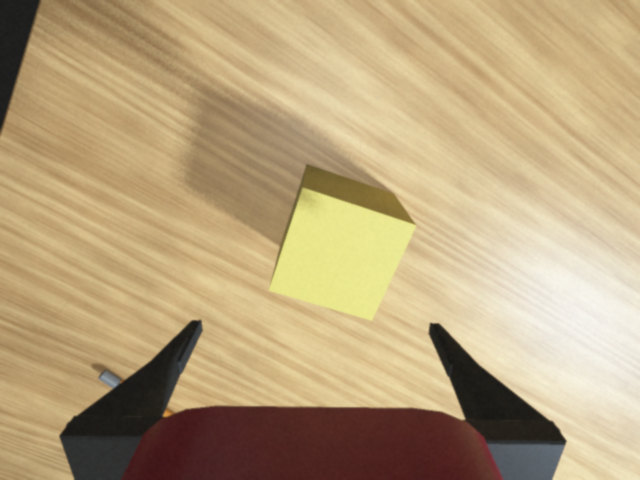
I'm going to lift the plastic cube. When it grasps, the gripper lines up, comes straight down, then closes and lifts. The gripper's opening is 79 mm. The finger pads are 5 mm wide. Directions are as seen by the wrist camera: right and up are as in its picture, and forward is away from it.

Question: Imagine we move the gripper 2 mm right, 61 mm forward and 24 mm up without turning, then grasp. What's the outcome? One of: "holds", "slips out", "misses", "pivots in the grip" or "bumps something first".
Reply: holds
